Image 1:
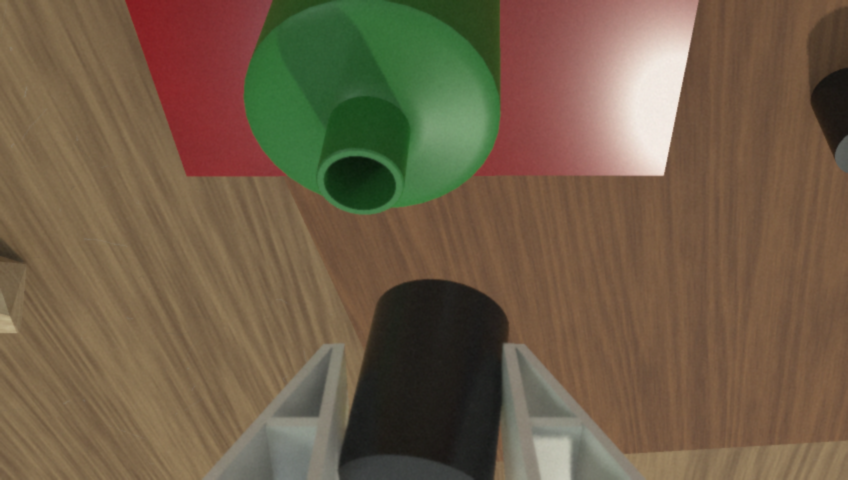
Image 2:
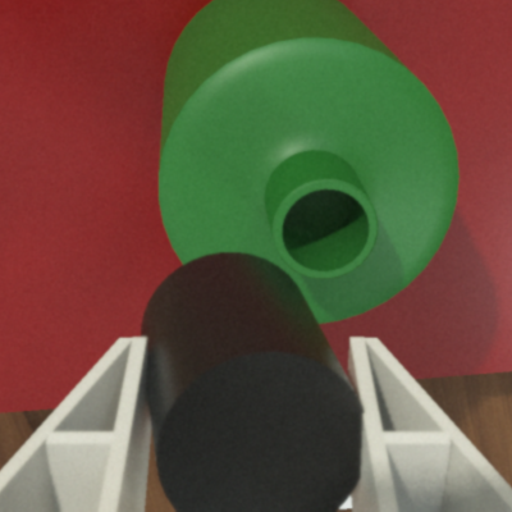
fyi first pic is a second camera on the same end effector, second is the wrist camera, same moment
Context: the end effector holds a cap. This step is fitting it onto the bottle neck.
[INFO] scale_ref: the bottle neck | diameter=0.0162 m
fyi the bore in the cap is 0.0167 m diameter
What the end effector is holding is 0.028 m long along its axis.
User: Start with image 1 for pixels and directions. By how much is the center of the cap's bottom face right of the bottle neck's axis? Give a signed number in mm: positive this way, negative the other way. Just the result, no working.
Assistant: 16

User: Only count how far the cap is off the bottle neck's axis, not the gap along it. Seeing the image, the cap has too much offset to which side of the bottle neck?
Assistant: The right

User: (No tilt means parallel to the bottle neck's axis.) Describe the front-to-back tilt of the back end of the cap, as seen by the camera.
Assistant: Leaning away from the camera

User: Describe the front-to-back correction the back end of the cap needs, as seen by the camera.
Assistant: Leaning toward the camera

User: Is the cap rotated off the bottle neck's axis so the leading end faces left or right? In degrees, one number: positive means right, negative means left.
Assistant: 5

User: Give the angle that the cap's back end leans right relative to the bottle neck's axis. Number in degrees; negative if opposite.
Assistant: -5

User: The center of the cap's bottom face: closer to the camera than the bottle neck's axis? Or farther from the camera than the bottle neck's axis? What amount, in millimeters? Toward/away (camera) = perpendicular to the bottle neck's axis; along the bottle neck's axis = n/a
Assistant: closer, 3 mm
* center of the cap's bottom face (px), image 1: (441,321)
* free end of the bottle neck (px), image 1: (359,183)
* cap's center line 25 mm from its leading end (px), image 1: (416,470)
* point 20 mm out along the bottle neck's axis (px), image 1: (345,264)
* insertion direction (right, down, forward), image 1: [0.06, -0.72, 0.70]
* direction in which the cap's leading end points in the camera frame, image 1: [0.15, -0.73, 0.66]
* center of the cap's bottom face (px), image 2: (226,331)
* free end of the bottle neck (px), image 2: (325,230)
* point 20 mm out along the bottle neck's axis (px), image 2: (345,283)
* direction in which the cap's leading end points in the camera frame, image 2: [-0.15, -0.29, 0.94]
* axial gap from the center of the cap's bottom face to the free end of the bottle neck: 32 mm
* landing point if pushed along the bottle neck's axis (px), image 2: (217,238)
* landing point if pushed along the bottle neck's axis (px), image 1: (449,184)

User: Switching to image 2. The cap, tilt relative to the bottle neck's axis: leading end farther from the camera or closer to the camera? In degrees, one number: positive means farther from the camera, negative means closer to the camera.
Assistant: 1
